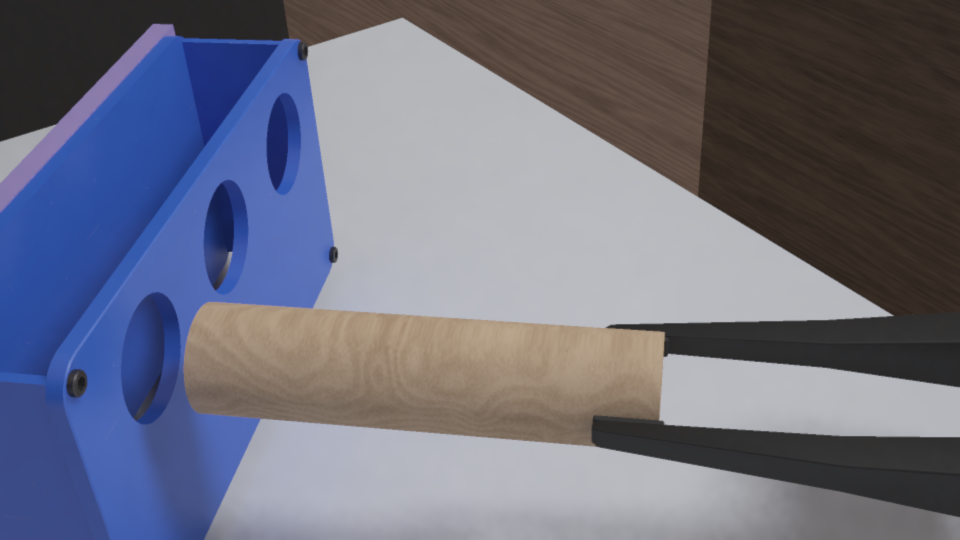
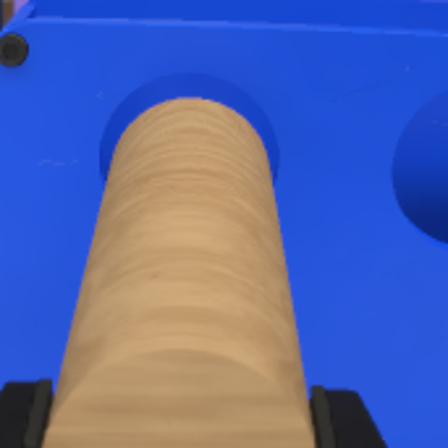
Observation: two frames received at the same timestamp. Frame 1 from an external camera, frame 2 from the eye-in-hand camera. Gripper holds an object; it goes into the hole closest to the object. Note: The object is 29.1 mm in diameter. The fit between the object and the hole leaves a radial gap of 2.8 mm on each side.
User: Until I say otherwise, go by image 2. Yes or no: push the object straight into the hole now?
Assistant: Yes. It's lined up and straight, so guide it straight in.
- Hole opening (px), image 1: (152, 358)
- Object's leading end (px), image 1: (207, 357)
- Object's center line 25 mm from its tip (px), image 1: (299, 364)
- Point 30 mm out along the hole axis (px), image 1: (261, 366)
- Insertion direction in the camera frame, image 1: [-0.98, -0.06, 0.17]
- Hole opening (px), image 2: (188, 160)
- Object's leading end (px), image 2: (190, 175)
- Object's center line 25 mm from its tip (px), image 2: (188, 216)
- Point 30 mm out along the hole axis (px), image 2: (186, 205)
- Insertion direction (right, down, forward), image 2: [0.01, -0.32, 0.95]
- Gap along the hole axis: 15.3 mm
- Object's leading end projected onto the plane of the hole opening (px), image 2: (191, 154)
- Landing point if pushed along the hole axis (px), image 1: (152, 353)
